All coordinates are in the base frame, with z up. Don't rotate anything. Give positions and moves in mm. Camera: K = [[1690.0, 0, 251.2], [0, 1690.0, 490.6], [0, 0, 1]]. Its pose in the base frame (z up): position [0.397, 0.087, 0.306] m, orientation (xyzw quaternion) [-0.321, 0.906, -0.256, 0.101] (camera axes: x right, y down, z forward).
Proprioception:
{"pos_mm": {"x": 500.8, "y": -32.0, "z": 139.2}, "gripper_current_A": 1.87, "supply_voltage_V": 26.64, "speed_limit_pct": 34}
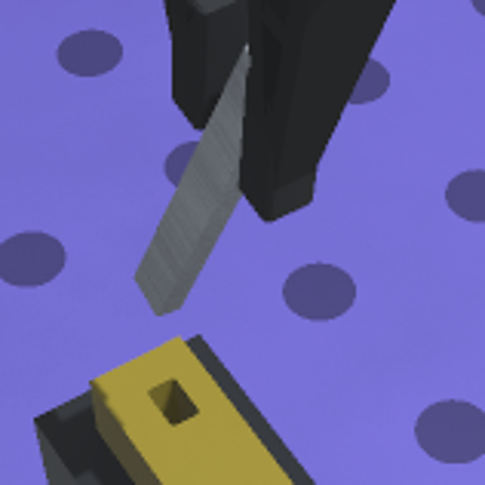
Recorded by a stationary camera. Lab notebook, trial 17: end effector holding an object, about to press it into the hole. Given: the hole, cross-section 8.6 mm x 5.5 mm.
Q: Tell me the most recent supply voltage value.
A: 26.64 V
